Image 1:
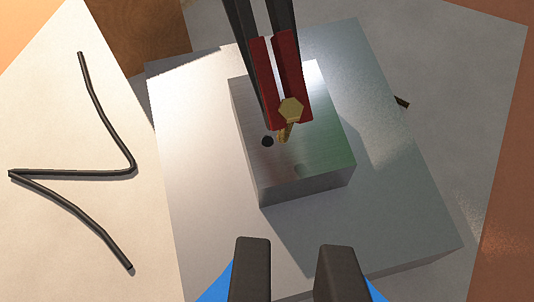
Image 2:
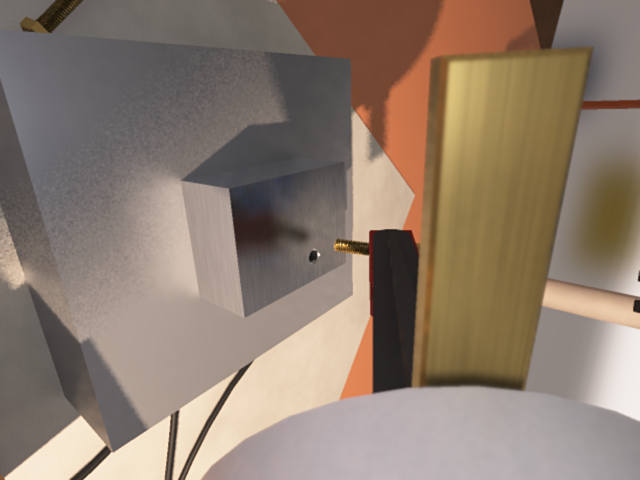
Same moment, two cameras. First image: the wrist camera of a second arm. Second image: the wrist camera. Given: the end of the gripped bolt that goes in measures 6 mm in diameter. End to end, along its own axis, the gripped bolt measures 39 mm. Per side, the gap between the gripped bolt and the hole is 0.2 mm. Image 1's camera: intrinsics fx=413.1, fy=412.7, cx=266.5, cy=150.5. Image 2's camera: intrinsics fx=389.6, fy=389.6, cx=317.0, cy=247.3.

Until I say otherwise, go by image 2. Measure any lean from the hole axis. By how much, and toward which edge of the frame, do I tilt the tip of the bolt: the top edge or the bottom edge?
5° toward the top edge
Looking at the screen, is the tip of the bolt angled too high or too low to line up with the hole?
Too low
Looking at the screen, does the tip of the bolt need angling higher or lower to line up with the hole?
Higher
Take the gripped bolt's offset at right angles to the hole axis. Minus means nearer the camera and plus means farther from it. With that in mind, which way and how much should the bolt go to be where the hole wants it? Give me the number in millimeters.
-1.7 mm
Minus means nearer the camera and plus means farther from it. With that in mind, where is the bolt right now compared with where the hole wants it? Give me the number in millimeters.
+1.7 mm
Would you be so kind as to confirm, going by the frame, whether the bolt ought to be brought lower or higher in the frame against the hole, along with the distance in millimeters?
Lower, 7.8 mm
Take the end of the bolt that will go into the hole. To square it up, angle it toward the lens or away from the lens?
Away from the lens
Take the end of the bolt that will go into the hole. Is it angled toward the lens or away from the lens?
Toward the lens
